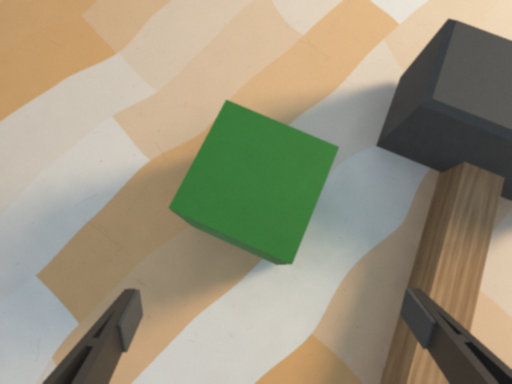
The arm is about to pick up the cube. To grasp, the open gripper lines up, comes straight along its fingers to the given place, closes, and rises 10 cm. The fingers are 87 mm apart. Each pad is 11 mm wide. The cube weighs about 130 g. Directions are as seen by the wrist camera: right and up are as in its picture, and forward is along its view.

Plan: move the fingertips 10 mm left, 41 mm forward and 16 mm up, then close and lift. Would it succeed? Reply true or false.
false

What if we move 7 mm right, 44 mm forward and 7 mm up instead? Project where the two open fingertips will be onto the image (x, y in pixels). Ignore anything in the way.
(191, 253) and (370, 253)
